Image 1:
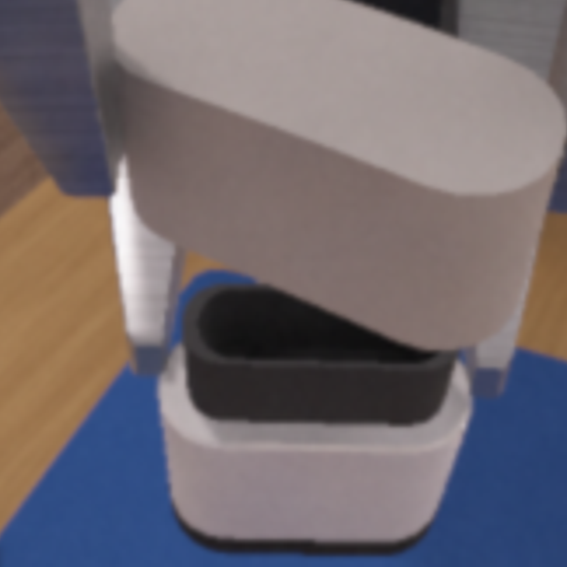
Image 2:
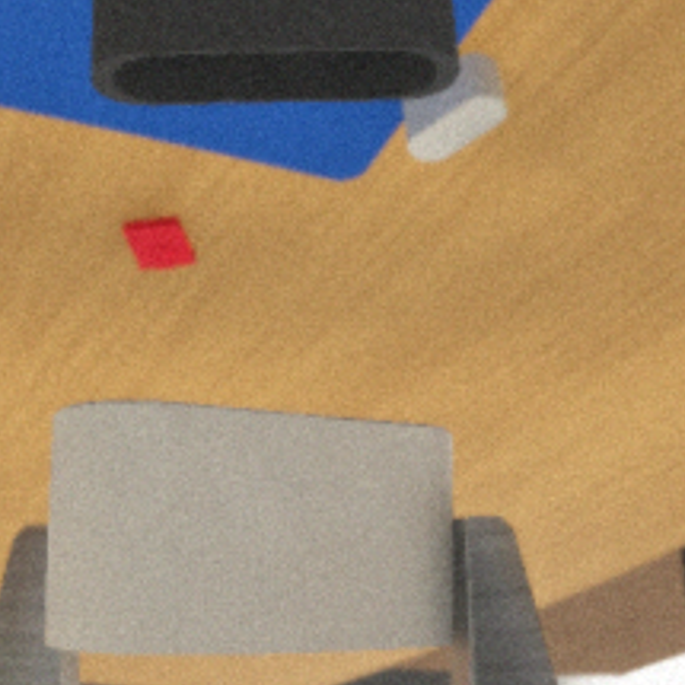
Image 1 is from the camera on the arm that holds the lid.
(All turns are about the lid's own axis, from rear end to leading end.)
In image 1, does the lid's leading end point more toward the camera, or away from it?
away

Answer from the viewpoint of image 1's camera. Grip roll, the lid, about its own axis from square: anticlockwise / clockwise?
clockwise

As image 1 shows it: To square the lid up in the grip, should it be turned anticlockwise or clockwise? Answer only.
anticlockwise

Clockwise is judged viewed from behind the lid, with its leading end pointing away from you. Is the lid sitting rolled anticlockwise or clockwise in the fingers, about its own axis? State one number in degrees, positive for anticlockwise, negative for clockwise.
-28.1
